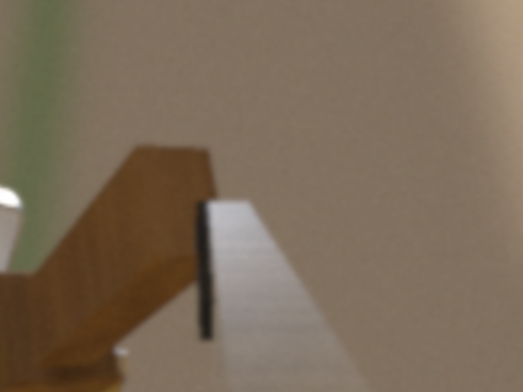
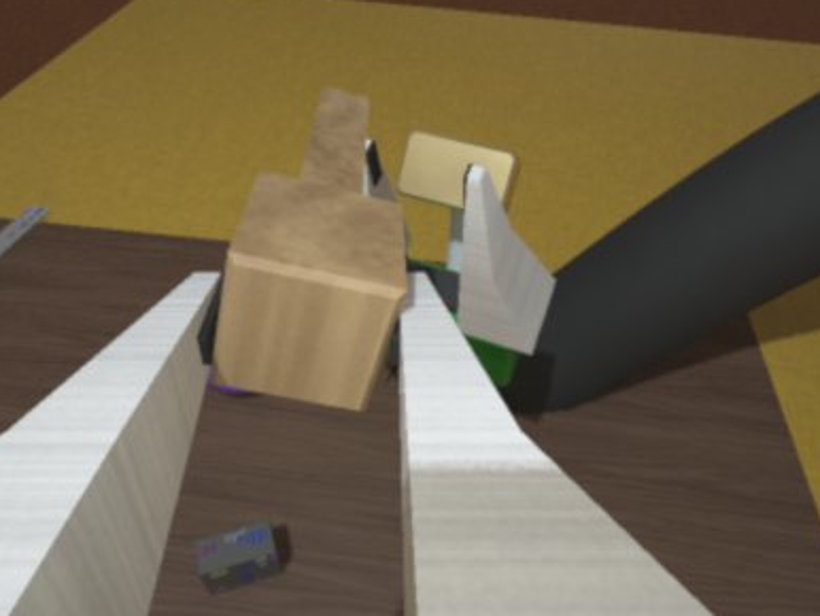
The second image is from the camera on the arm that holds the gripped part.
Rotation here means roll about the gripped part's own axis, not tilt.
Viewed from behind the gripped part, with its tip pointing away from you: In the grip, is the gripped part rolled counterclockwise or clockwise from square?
clockwise
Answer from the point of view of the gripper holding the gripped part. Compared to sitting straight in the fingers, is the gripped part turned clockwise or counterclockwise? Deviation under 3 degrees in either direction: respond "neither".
clockwise
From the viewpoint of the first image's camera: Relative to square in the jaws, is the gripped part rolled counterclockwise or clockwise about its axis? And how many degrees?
counterclockwise, 15 degrees
